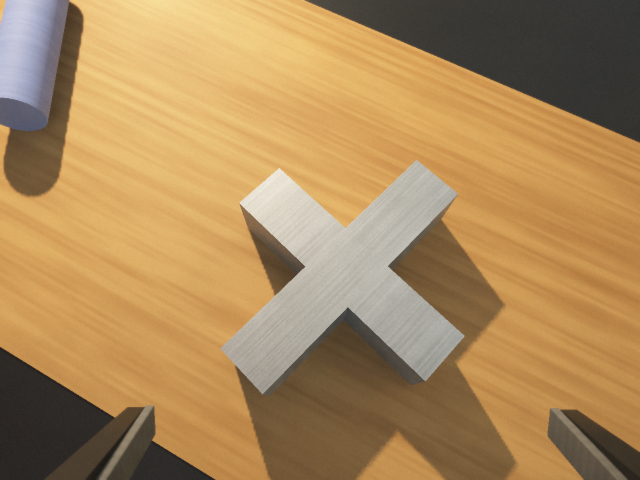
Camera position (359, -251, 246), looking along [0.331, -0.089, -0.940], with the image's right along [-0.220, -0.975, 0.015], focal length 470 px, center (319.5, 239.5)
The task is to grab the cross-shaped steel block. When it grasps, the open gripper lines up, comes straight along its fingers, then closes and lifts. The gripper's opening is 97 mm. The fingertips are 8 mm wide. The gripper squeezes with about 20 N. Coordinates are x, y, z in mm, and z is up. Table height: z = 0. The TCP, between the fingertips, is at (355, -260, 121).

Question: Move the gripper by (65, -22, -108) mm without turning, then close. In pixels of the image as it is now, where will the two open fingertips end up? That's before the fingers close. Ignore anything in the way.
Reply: (251, 273) and (440, 274)

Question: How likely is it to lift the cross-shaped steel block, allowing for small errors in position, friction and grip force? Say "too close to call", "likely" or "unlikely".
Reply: too close to call
